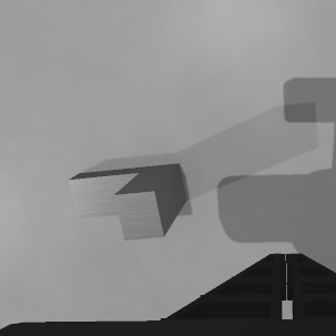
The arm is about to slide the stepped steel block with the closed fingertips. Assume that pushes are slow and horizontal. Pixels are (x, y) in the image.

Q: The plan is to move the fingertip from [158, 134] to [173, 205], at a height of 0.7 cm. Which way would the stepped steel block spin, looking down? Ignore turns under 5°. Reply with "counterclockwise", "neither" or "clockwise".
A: clockwise
